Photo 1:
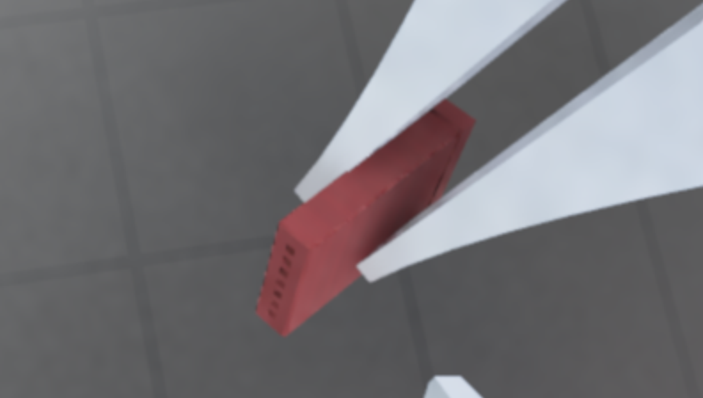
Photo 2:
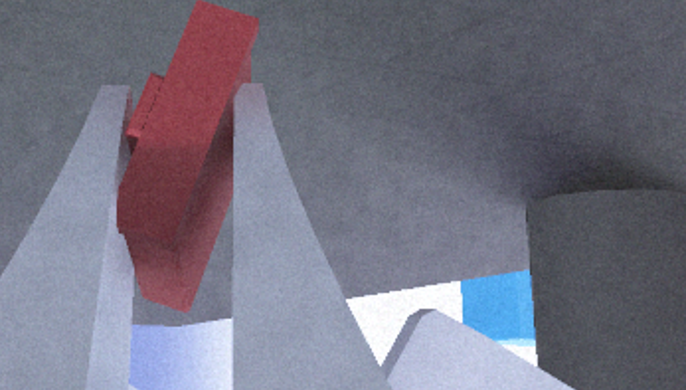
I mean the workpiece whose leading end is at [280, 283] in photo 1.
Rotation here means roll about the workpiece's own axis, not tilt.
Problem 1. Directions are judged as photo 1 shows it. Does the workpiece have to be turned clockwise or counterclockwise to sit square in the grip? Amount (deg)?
Clockwise, 20°
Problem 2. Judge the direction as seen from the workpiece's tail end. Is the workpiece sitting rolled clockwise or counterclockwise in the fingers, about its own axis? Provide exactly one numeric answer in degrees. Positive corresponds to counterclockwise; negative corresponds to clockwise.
-20
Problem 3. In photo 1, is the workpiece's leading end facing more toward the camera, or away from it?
Toward
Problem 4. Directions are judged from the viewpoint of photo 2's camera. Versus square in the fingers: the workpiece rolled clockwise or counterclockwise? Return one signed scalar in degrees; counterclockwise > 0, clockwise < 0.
-20
